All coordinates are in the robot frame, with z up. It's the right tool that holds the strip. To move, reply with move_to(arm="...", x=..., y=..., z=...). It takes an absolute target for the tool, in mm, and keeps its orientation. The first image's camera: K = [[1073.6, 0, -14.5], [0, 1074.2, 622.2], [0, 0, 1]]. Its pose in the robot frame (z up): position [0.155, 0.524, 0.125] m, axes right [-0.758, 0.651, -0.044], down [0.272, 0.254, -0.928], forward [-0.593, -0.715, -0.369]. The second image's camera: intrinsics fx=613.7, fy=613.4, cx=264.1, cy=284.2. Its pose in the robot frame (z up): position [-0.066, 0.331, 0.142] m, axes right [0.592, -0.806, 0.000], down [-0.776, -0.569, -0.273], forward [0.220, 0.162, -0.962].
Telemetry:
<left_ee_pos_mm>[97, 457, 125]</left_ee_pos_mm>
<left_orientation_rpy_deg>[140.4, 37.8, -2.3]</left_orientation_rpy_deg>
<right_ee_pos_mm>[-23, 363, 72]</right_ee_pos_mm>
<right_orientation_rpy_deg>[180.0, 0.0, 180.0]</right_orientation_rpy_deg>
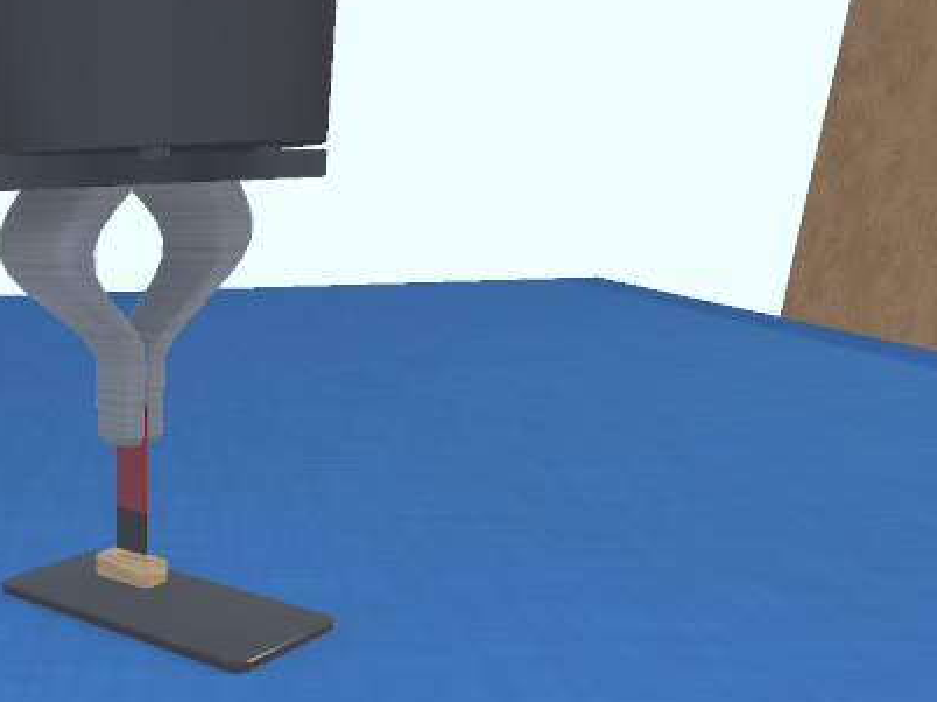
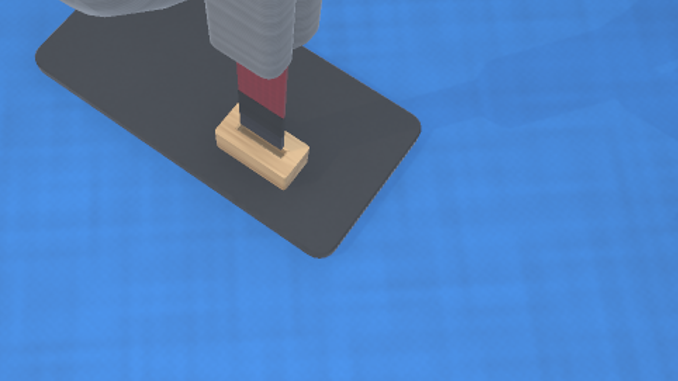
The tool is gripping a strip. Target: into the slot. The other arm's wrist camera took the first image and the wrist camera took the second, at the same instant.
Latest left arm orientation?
[140.4, 37.8, -2.3]
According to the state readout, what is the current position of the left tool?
[97, 457, 125]
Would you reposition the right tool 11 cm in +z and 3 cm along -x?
move_to(arm="right", x=-53, y=363, z=182)
